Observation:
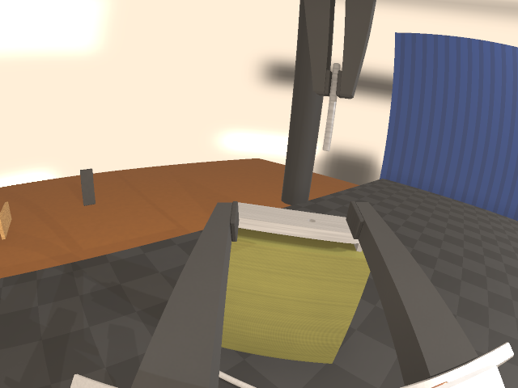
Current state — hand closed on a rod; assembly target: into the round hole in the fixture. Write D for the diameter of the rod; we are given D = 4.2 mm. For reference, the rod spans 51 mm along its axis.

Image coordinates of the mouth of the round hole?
(311, 220)
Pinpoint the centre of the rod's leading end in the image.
(325, 150)
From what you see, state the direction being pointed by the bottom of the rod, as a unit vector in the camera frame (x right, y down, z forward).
[-0.13, 0.97, 0.22]
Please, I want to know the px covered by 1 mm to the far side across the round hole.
0.6
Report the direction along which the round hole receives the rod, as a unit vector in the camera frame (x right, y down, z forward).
[-0.09, 0.95, 0.29]
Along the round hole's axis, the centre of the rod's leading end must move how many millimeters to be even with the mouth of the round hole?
40 mm
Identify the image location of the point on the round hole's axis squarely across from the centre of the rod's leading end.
(322, 151)
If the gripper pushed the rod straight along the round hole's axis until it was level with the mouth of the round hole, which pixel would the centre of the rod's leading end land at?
(315, 217)
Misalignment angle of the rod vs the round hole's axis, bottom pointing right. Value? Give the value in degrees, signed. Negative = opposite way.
-1
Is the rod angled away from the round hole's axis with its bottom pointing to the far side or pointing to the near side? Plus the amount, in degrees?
Near side, 4 degrees
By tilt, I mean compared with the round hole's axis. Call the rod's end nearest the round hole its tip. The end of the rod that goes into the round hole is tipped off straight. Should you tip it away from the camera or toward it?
away
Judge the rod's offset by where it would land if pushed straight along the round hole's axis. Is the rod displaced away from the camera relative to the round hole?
Yes
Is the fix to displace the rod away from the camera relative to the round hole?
No
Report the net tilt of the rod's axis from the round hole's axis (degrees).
5 degrees
